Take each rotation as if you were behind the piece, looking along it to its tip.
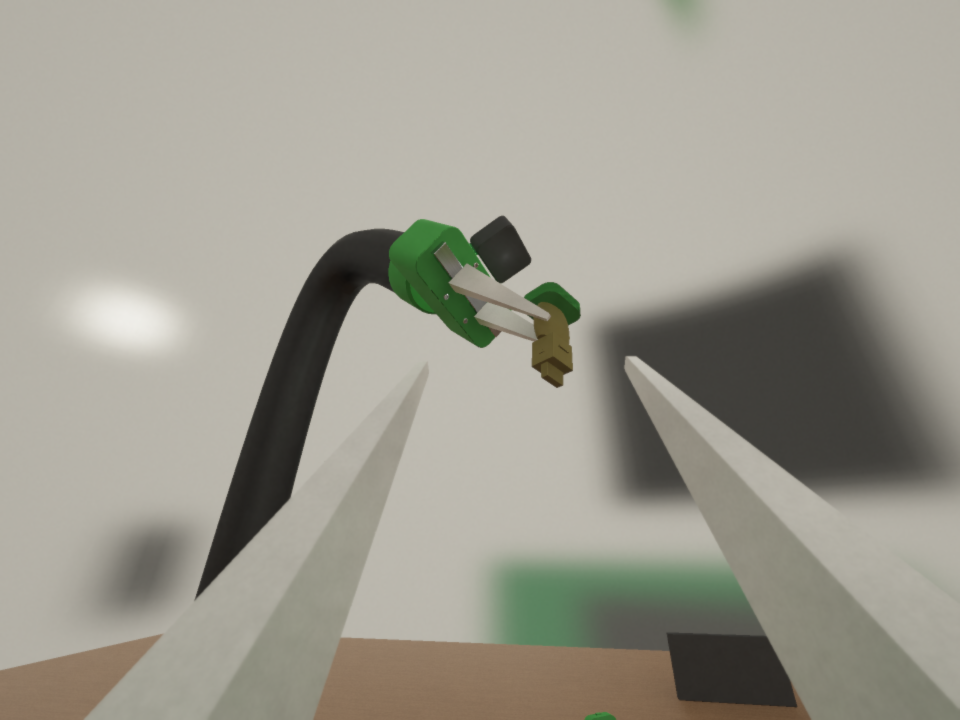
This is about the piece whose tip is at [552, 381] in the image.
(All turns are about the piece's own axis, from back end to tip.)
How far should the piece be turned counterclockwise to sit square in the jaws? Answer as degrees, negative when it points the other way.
19
